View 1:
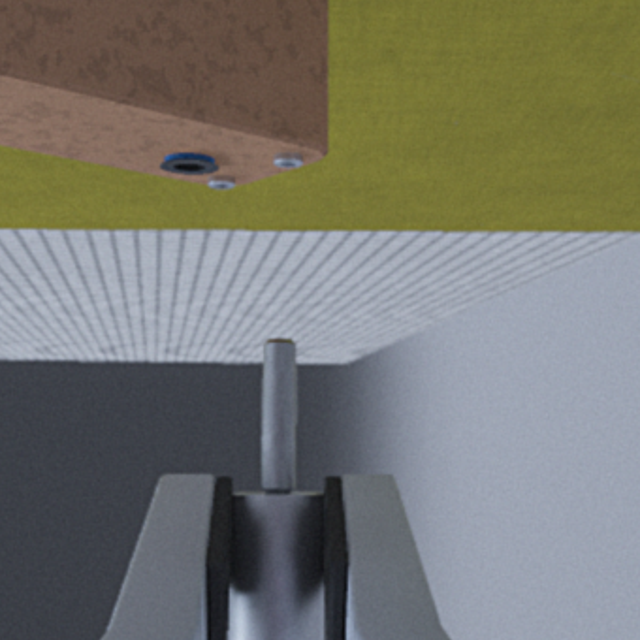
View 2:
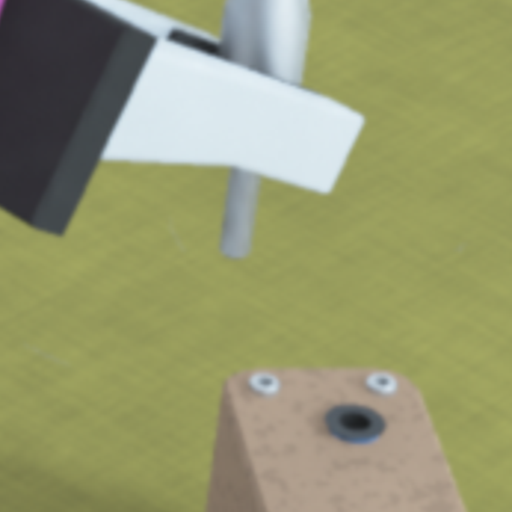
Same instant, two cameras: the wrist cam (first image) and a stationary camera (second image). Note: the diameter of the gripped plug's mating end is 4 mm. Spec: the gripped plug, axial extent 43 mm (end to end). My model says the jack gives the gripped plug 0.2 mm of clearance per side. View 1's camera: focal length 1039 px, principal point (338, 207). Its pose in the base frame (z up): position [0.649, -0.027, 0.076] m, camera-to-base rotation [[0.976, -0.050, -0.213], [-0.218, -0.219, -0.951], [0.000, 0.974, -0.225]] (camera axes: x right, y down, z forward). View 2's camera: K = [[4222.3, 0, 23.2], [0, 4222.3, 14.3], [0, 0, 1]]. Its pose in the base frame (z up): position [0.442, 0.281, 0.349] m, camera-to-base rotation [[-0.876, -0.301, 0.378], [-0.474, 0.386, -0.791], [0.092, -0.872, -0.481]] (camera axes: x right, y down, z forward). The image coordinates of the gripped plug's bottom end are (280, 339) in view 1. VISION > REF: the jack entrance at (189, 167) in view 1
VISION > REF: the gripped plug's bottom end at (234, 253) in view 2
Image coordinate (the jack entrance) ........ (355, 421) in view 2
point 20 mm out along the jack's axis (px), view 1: (184, 310)
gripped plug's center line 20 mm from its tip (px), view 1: (278, 511)
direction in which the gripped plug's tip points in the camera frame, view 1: [0.00, -0.97, 0.22]
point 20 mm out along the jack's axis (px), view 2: (375, 294)
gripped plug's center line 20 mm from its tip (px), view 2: (252, 119)
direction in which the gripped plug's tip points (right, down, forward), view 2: [-0.09, 0.87, 0.48]
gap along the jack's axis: 25.2 mm
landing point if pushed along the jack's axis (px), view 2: (212, 415)
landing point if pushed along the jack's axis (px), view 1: (282, 139)
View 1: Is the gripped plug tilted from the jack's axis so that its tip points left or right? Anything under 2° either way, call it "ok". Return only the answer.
ok
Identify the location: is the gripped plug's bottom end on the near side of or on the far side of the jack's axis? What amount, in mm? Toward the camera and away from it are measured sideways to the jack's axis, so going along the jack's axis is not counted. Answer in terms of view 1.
near side, 14.6 mm
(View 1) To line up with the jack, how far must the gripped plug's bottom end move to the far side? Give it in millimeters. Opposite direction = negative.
+14.6
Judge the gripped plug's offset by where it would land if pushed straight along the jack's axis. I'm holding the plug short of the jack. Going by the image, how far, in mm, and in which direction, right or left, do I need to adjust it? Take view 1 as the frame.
12.2 mm, left
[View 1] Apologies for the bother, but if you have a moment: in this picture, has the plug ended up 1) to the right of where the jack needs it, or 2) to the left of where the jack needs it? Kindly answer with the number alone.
1
